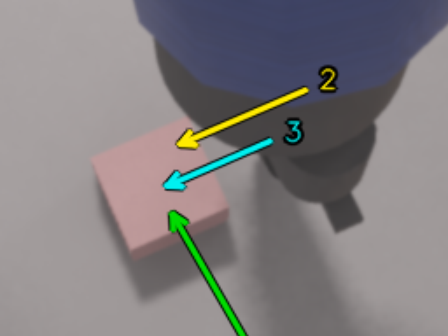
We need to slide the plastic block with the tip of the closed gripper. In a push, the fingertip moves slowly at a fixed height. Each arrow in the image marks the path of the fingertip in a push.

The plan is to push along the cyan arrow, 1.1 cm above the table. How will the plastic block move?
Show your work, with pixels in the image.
The push goes from [270, 141] to [167, 185].
In the image, it goes mostly left.
The center of mass is at [160, 189].
The push's line passes through the center of mass.
Pushing left, through the center of mass, slides it with almost no turn.
Answer: It slides along with almost no turn.
